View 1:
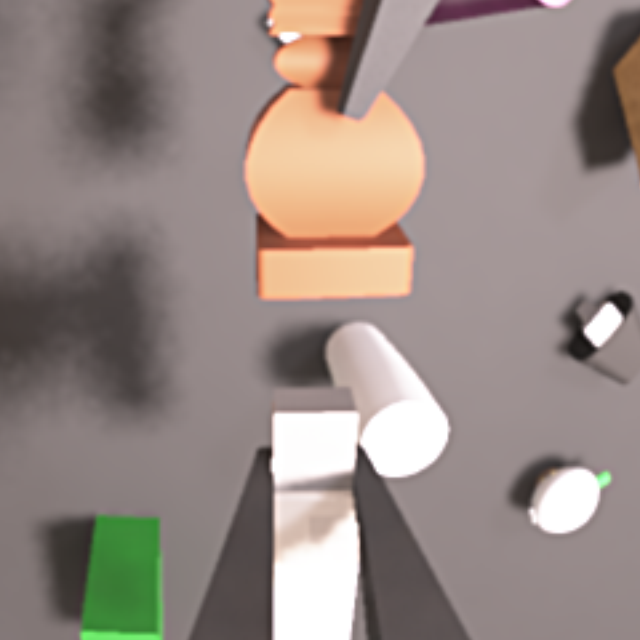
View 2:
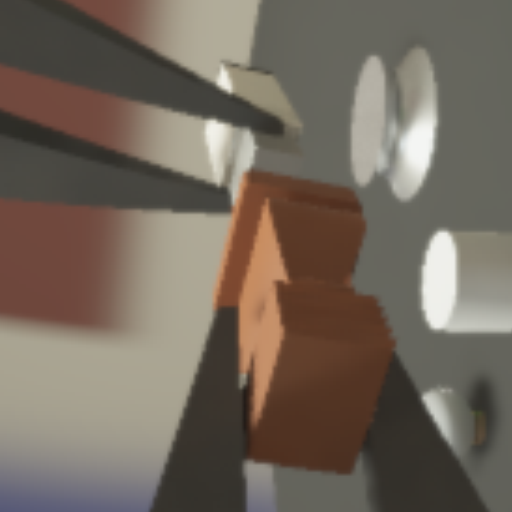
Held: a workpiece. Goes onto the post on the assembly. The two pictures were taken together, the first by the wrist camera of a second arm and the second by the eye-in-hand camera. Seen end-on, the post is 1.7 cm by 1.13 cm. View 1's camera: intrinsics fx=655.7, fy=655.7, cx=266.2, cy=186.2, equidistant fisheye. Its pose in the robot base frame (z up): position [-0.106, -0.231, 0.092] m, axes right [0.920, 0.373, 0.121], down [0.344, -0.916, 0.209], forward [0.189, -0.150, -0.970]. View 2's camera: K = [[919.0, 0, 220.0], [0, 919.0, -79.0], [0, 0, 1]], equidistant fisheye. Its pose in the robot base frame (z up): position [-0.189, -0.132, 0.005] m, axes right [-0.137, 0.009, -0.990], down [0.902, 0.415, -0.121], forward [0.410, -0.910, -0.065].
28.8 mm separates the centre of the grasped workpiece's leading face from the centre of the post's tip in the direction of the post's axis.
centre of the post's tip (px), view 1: [314, 400]
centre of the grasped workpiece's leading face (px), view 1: [328, 273]
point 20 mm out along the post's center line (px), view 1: [316, 314]
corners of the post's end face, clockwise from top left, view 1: [273, 388], [350, 386], [357, 413], [274, 414]
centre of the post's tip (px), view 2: [270, 187]
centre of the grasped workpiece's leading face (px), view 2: [283, 244]
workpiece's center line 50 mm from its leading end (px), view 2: [310, 368]
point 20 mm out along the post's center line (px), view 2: [282, 219]
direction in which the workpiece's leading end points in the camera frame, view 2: [-0.01, -0.03, 1.00]
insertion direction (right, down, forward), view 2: [-0.07, -0.05, 1.00]
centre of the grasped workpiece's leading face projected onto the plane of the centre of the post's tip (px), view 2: [266, 195]
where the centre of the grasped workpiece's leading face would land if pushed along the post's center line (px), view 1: [323, 401]
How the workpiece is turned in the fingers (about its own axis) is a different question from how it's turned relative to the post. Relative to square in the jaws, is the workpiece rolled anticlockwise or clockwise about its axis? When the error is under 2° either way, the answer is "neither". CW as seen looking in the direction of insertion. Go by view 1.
clockwise
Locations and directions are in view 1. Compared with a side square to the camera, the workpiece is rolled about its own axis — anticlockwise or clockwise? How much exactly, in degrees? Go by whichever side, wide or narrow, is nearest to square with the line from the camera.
anticlockwise, 7°
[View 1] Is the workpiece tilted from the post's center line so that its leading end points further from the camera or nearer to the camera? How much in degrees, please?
further, 4°
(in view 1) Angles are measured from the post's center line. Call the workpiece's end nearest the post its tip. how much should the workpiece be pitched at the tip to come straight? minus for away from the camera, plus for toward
+4°
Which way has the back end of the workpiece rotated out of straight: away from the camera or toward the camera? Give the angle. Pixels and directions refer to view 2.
Toward the camera, 2°
